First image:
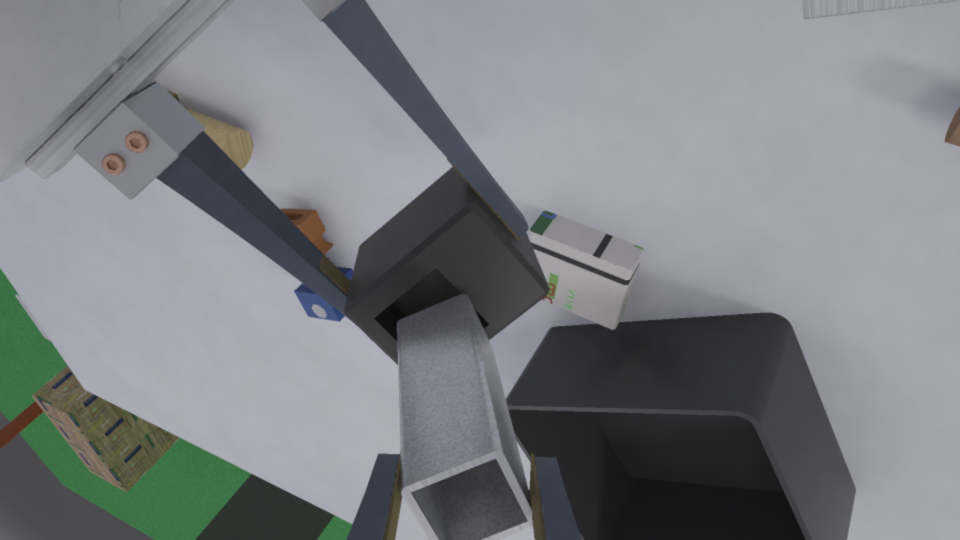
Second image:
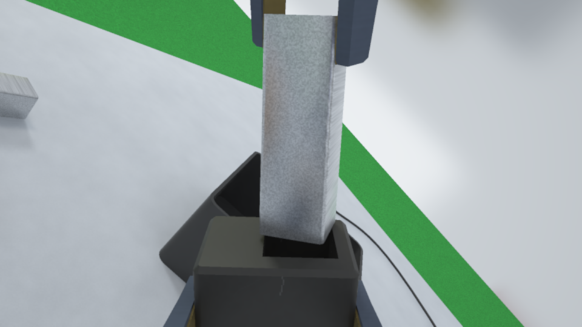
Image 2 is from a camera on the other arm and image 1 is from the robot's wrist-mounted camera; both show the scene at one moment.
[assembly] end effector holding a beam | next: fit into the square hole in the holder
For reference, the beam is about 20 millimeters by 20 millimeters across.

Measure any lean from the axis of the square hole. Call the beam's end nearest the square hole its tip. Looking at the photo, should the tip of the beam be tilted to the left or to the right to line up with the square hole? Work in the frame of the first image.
To the right.
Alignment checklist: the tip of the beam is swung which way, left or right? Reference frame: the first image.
left
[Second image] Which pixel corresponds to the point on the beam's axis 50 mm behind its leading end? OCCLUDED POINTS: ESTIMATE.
[306, 64]
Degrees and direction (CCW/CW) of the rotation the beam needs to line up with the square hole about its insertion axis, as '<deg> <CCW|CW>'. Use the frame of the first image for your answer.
17 CCW
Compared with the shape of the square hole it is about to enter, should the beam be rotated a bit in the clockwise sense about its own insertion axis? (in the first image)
No
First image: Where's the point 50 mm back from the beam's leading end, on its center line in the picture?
[463, 461]
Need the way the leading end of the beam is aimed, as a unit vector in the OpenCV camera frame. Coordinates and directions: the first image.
[-0.11, -0.42, 0.90]
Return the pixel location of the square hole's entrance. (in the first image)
[432, 321]
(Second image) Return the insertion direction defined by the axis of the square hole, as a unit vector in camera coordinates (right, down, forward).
[-0.04, 0.94, 0.34]
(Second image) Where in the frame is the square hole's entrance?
[299, 238]
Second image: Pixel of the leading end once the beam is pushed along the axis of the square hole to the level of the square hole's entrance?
[298, 230]
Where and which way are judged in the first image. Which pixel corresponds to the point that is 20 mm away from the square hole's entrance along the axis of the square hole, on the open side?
[433, 358]
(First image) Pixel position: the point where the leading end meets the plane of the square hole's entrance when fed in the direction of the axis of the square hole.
[445, 334]
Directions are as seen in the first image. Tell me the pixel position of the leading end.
[445, 337]
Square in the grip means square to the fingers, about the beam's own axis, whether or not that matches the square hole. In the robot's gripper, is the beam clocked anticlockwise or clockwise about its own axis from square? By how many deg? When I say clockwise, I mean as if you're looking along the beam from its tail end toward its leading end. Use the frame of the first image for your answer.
Anticlockwise, 24°
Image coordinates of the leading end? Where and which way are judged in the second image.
[298, 226]
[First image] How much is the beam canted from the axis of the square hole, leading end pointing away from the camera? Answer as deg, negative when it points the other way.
-3
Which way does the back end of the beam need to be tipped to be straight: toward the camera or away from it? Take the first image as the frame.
The back end needs to be tipped toward the camera.
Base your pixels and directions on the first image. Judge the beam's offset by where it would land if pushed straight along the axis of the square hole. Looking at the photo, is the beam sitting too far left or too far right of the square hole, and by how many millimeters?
Too far right, 3.4 mm
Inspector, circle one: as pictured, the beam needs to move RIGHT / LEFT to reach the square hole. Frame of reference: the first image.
Left
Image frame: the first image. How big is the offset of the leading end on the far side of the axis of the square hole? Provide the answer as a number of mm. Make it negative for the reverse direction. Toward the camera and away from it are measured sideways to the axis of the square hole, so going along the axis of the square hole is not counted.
4.2
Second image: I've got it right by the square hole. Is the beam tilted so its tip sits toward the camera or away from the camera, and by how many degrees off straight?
Tip toward the camera, 4°
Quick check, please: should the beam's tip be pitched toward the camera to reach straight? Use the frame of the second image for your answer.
No
